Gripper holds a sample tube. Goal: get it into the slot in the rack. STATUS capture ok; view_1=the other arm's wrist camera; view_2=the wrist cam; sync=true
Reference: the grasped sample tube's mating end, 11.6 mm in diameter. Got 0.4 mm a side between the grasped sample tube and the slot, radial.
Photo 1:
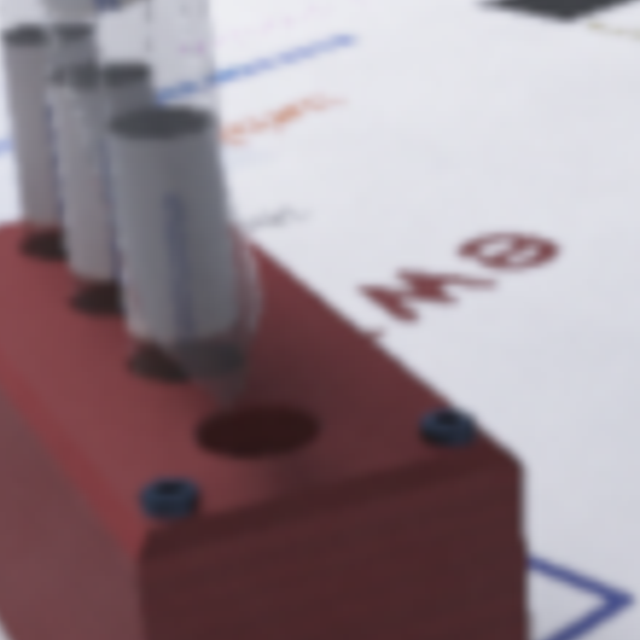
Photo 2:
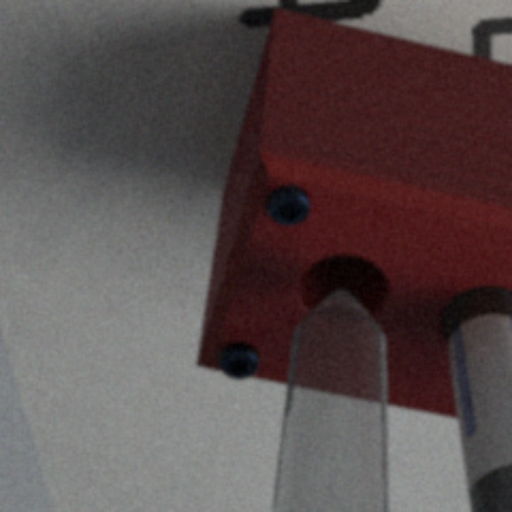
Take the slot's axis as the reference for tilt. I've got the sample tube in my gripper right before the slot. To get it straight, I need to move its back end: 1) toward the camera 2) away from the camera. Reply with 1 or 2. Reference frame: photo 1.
2
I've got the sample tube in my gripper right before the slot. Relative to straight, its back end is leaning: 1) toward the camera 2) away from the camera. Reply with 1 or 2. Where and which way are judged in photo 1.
1
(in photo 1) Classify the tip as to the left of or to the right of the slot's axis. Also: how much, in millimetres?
left, 2.7 mm
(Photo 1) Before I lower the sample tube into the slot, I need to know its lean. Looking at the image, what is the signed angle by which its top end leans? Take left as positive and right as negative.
9°
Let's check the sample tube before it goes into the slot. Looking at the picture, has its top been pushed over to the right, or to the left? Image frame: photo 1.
Left
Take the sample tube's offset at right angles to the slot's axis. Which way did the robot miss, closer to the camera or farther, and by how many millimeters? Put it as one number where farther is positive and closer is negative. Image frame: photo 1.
-2.3 mm
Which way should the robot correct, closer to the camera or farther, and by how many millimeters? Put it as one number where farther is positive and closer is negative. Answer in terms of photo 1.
+2.3 mm
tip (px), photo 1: [227, 395]
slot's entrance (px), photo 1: [258, 429]
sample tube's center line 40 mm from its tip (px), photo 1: [118, 28]
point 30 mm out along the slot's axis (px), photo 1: [233, 142]
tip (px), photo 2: [341, 299]
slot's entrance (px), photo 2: [343, 291]
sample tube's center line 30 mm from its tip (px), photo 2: [333, 465]
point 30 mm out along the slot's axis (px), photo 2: [346, 494]
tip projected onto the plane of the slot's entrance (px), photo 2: [341, 272]
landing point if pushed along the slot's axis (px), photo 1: [231, 441]
